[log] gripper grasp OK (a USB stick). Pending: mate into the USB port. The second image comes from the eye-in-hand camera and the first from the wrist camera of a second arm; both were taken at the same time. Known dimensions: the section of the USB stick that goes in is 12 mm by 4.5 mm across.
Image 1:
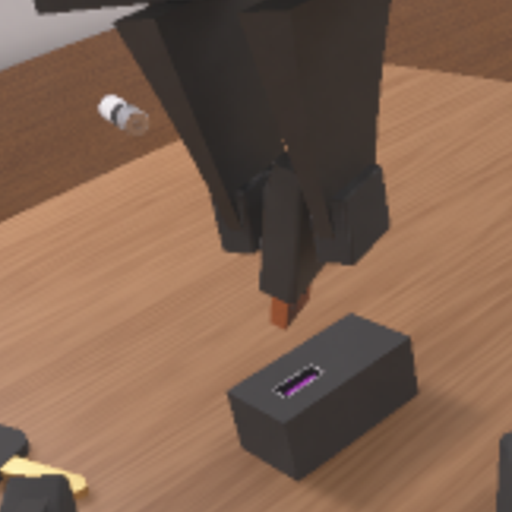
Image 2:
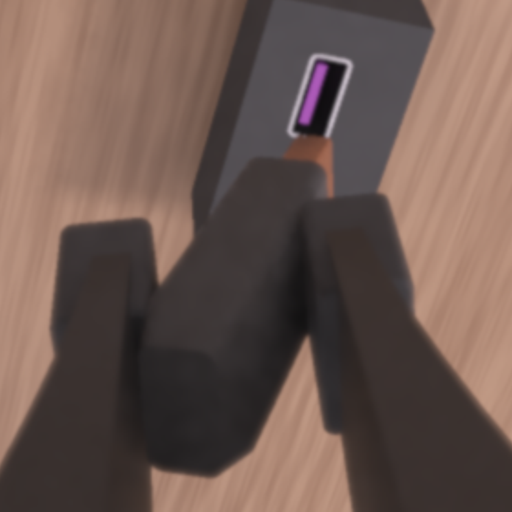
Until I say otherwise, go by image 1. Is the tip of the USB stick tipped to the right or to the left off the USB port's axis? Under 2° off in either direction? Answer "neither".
Left
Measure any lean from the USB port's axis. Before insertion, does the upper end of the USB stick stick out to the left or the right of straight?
right
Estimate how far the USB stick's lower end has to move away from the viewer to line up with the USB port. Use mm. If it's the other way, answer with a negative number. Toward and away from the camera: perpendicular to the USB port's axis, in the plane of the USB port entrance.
3
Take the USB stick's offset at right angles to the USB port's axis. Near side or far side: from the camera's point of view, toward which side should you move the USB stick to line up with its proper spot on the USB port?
Far side
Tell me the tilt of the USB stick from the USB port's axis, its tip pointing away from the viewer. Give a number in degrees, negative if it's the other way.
19.5
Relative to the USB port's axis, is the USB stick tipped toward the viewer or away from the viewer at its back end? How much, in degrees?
Toward, 19.5°
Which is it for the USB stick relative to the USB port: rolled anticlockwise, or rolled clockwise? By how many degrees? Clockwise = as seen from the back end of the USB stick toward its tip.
Anticlockwise, 18.4°
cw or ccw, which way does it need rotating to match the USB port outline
cw
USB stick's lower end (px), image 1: x=290, y=311
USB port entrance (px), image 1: x=298, y=381
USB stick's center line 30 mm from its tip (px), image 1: x=298, y=218
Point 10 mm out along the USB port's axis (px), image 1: x=291, y=348
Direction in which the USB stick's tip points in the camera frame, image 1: [-0.12, 0.68, 0.72]
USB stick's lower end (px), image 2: x=315, y=180
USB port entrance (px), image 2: x=319, y=98
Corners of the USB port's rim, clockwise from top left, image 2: x=314, y=56, x=349, y=63, x=324, y=139, x=290, y=132
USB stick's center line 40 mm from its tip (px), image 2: x=210, y=361
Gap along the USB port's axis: 22 mm
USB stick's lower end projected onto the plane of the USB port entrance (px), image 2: x=297, y=92
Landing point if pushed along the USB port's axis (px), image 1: x=306, y=386
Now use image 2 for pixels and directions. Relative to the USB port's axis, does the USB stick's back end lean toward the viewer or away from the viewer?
Toward
